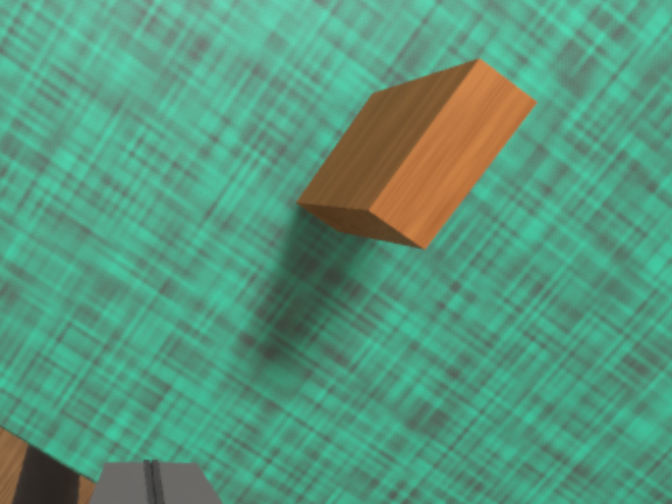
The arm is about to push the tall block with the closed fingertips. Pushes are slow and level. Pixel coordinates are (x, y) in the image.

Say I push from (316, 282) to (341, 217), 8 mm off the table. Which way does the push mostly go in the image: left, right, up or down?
up

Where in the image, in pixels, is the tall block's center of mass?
(395, 161)

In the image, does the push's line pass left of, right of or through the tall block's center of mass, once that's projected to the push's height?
Through it

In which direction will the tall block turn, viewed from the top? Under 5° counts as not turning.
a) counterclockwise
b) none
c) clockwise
b
